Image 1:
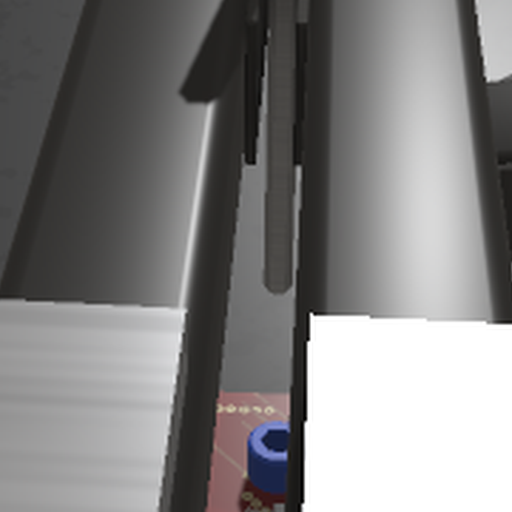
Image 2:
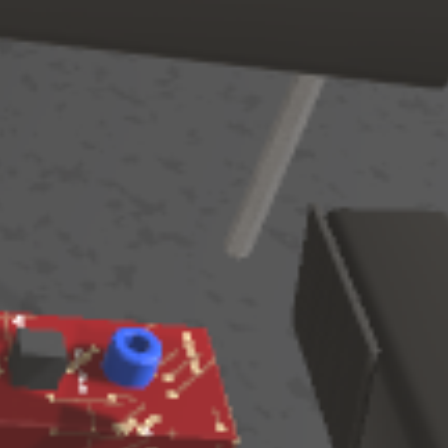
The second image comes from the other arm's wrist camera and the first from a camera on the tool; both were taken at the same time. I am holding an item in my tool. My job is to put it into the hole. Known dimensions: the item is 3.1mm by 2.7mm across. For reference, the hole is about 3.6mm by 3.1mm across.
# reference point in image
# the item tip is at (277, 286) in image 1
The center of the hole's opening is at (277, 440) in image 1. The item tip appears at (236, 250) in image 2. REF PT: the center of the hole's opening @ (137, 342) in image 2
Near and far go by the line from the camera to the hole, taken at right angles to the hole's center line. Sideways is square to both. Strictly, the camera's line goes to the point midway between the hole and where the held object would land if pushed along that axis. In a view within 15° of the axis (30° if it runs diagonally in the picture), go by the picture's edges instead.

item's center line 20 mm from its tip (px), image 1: (281, 136)
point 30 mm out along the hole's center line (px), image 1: (281, 225)
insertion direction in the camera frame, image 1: [0.01, 0.86, 0.51]
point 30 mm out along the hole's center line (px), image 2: (211, 145)
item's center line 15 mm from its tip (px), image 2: (279, 146)
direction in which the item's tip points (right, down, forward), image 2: [-0.15, 0.71, 0.69]
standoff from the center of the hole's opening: 15.5 mm
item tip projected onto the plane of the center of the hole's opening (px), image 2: (196, 345)
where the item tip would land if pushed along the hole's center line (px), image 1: (275, 390)
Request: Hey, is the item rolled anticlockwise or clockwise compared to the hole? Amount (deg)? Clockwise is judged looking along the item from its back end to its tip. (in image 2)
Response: Can't tell exactly from this view: probably between 17.0 degrees clockwise and 13.0 degrees anticlockwise. I'd look again from closer, or from another side.
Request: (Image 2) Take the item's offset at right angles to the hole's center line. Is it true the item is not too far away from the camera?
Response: No
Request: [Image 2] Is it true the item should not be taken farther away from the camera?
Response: Yes
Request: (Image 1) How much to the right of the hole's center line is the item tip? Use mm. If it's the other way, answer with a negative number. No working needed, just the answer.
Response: -0.3
